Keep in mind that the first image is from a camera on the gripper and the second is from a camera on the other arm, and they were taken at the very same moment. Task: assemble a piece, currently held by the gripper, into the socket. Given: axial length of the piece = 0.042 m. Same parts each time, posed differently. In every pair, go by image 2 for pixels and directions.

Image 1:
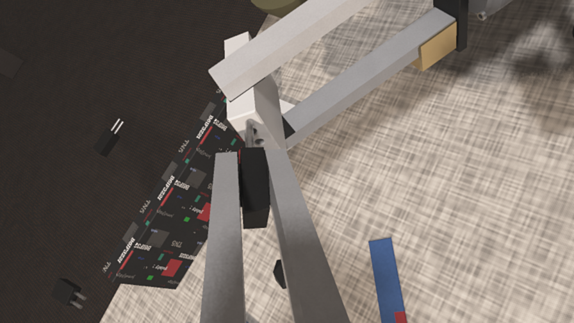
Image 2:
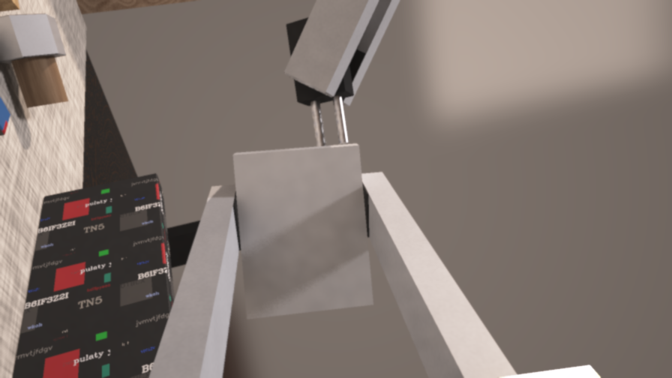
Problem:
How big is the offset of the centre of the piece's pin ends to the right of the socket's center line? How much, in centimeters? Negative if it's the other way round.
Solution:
0.79
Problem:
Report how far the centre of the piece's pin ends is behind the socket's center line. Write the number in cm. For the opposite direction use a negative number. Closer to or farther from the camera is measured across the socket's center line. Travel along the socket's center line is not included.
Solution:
0.07
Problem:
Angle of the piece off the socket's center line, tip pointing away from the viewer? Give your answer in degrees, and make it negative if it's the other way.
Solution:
-1
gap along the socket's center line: 0.07 cm

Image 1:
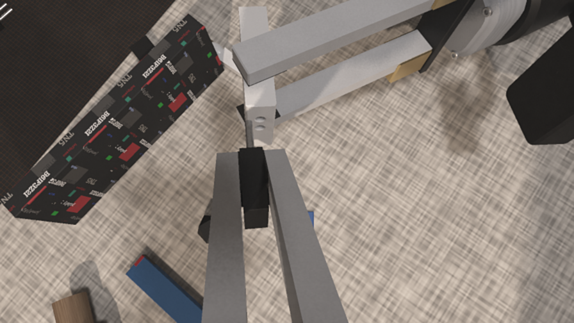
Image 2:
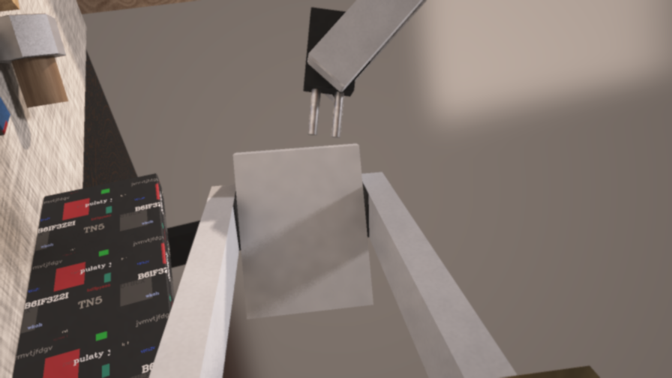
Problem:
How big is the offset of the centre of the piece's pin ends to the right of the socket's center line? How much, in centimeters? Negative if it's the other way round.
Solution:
0.54
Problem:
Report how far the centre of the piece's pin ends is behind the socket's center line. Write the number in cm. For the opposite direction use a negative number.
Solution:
0.57
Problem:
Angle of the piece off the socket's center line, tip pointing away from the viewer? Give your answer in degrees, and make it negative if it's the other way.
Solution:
0
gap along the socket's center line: 0.47 cm

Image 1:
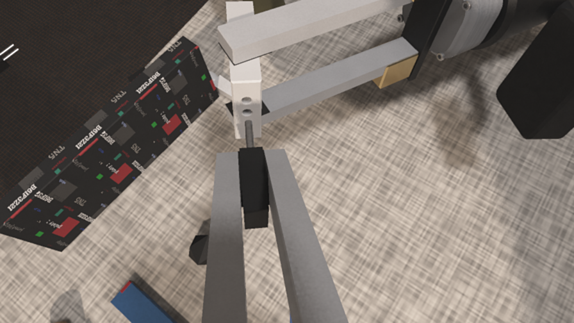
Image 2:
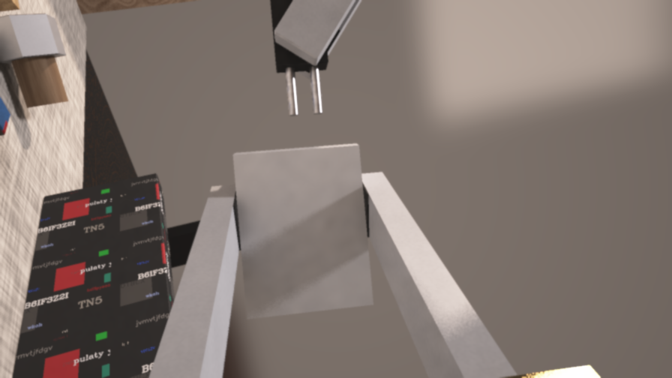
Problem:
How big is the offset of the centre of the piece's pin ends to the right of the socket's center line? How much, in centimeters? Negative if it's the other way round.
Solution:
0.00
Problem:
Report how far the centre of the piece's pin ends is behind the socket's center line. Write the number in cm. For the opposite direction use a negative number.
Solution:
0.00
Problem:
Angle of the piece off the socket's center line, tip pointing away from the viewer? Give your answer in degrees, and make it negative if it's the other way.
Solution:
0
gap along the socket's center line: 1.16 cm

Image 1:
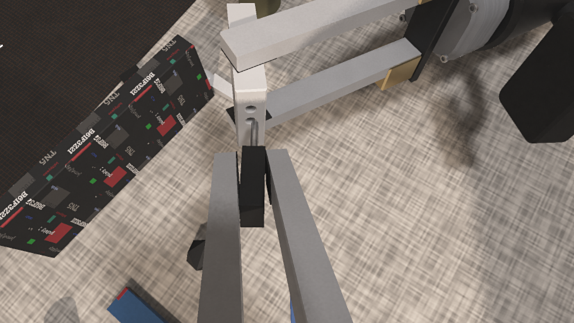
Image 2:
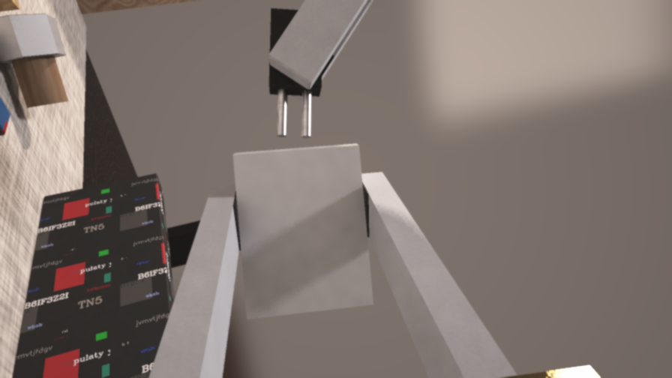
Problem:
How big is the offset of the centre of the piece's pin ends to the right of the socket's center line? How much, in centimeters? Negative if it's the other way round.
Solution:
-0.45
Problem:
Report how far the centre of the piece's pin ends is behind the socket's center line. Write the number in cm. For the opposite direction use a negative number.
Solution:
-0.17
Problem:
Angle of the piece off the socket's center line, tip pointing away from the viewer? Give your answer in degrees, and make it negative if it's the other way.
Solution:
-7
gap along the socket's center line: 0.44 cm
